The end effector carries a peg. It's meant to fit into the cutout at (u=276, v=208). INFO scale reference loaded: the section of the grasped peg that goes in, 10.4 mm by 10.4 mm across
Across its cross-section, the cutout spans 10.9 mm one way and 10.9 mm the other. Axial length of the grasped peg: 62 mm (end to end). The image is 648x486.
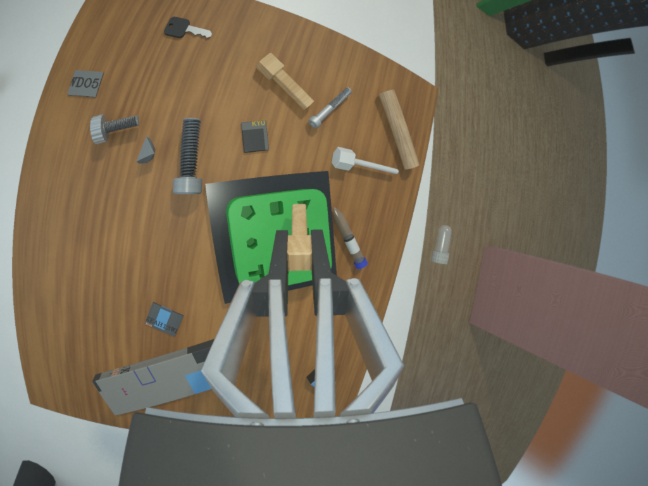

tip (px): [299, 209]
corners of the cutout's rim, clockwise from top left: [269, 202], [282, 200], [284, 214], [270, 216]
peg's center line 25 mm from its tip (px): [299, 228]
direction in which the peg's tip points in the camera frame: [-0.07, -0.61, 0.79]
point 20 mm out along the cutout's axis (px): [283, 210]
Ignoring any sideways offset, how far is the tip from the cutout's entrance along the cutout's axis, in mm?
Can't tell exactly when looking along the axis: about 0 to 20 mm. A look from the side would settle it.
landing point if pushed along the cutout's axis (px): [294, 208]
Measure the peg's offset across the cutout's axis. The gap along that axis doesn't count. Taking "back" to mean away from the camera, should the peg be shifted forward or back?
forward
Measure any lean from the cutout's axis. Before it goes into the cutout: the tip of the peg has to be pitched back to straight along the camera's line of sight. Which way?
Toward the lens
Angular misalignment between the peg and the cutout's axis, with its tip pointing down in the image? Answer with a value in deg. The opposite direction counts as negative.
-30
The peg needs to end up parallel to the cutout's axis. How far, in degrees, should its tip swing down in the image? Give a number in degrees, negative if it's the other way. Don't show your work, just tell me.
30
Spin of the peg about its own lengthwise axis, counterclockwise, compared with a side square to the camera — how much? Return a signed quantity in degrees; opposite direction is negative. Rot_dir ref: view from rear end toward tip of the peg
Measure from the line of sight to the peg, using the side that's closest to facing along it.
0
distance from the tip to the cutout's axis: 14.8 mm
